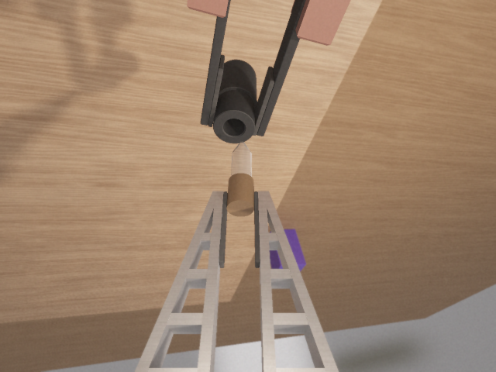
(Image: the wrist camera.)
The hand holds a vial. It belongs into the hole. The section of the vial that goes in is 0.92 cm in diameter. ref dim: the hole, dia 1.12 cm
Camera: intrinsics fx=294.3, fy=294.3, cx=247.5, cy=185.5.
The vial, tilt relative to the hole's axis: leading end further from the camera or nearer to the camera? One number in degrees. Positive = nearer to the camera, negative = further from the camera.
0
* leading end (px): (242, 143)
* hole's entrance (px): (234, 128)
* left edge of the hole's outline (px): (223, 127)
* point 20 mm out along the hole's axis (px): (232, 155)
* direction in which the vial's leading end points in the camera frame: [0.00, -0.75, 0.66]
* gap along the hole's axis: 1.21 cm
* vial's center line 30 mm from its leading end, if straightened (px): (241, 190)
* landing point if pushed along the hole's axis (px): (242, 127)
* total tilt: 0°
